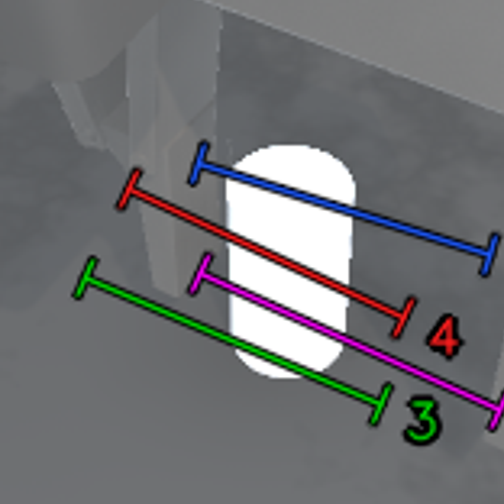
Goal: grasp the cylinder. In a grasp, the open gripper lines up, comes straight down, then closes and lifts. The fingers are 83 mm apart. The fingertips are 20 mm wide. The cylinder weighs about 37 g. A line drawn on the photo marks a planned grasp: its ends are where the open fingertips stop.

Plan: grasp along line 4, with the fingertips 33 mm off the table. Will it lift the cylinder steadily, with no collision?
Yes
